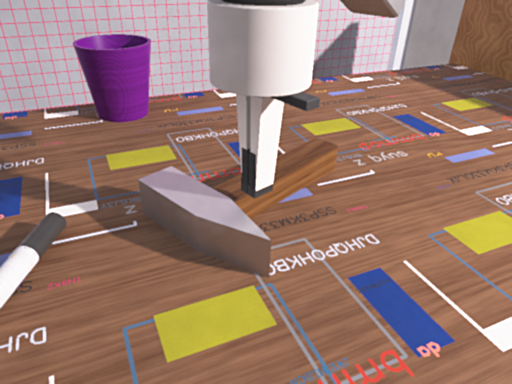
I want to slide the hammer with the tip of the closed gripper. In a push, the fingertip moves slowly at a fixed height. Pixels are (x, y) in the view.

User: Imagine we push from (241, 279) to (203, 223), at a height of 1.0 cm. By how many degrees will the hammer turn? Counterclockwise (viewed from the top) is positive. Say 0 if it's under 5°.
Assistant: 17
